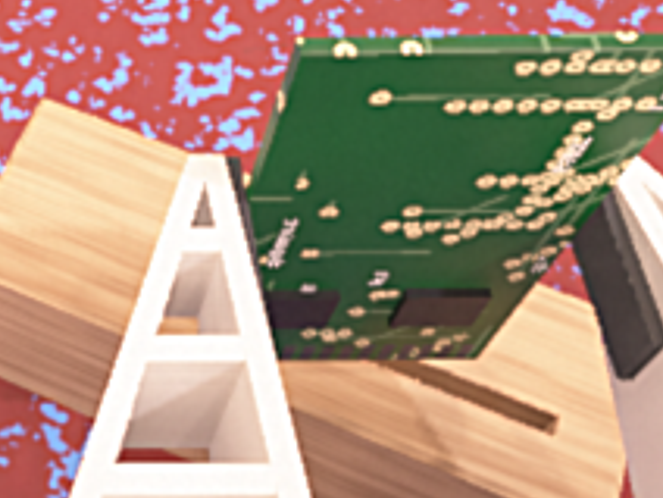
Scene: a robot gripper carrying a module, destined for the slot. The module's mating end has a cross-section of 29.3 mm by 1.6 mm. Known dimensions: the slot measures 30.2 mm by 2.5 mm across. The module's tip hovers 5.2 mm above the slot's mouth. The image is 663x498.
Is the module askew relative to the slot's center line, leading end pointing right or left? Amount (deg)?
0°
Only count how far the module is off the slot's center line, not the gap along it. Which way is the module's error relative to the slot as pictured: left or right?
Left
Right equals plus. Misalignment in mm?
-10 mm
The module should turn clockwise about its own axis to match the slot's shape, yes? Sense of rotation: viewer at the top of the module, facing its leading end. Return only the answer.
Yes
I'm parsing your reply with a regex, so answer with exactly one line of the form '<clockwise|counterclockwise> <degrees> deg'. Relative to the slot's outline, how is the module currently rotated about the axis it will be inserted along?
counterclockwise 26 deg
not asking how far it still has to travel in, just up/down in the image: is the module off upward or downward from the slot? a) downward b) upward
a
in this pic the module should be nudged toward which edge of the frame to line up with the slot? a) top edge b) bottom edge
a
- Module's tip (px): (333, 354)
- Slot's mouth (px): (413, 367)
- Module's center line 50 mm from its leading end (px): (498, 60)
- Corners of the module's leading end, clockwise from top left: (191, 349), (472, 346), (476, 360), (193, 363)
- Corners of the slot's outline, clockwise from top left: (281, 304), (559, 415), (554, 436), (274, 322)
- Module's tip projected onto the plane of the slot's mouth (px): (321, 375)
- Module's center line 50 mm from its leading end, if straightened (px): (498, 60)
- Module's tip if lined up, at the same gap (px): (427, 347)
